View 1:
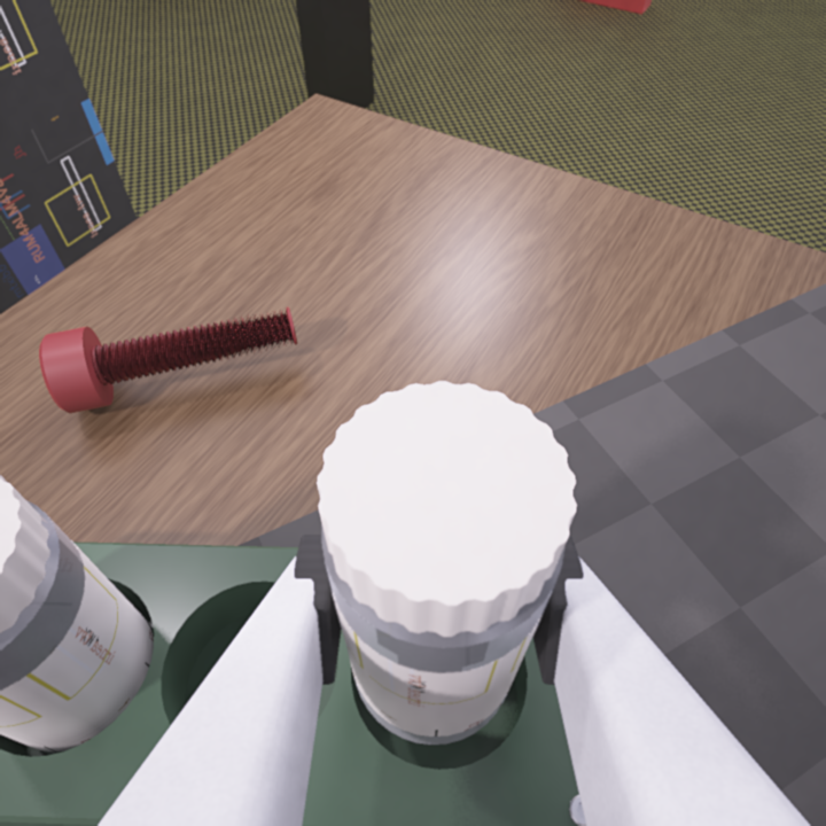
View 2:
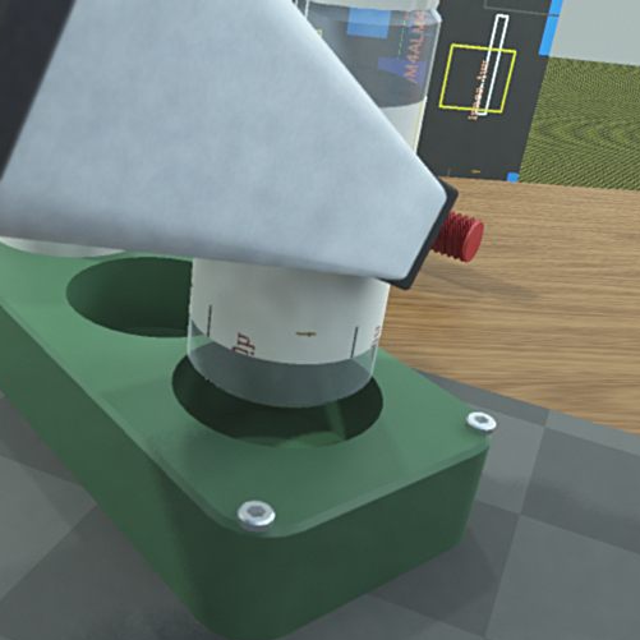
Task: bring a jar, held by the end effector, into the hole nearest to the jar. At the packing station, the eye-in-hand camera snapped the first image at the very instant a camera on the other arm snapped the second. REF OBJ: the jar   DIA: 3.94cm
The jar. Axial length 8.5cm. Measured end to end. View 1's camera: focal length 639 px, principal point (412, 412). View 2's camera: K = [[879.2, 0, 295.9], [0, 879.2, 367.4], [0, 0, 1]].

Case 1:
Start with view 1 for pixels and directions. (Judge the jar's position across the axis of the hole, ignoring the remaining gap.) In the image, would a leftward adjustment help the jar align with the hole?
No
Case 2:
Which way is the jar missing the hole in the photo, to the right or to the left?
It's missing it to the left.
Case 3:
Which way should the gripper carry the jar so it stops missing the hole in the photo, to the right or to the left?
It should carry it to the right.
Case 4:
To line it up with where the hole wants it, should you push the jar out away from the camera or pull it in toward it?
Pull in
